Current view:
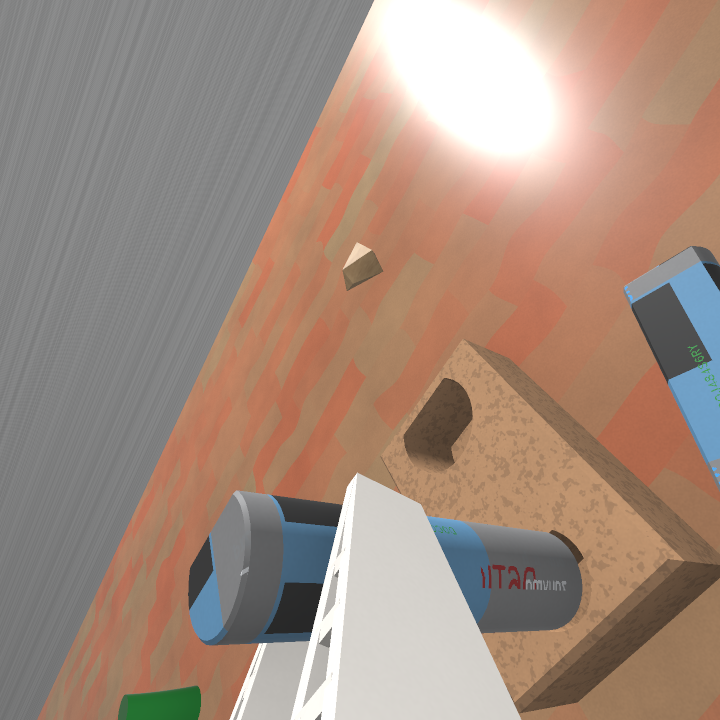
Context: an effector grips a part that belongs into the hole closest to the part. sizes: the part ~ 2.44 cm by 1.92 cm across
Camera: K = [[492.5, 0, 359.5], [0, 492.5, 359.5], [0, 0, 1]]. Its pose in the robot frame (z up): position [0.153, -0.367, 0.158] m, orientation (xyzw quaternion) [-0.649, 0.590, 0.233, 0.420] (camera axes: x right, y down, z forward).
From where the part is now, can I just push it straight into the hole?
Yes. It's lined up and straight, so guide it straight in.

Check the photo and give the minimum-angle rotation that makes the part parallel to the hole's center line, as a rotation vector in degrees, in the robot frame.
[0, 0, 0]

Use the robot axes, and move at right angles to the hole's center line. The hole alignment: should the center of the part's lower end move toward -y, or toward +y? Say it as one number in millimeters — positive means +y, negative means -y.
0

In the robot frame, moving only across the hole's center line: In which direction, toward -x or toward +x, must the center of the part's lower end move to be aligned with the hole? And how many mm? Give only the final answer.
0 mm

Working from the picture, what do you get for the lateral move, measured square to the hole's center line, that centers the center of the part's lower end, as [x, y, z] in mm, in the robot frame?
[0.3, -0.3, 0.0]
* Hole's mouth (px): [545, 578]
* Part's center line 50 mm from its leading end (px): [401, 571]
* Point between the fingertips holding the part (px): [350, 542]
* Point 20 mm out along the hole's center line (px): [498, 575]
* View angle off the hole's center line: 34 degrees
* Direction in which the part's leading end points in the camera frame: [0.80, 0.27, 0.54]
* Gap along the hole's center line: 2 mm
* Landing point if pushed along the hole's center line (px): [544, 578]
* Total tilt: 0 degrees
